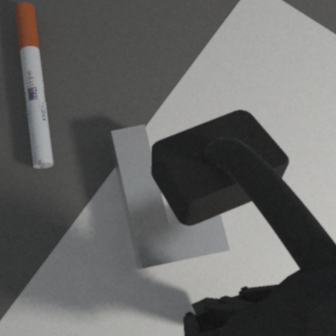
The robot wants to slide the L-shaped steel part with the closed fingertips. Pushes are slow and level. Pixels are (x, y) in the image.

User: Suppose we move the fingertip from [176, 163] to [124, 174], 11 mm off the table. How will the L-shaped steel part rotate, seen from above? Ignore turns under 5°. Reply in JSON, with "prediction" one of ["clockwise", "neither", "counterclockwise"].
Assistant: {"prediction": "counterclockwise"}

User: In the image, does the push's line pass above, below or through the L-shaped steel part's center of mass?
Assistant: Above it

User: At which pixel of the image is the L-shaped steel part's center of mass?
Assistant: [155, 208]
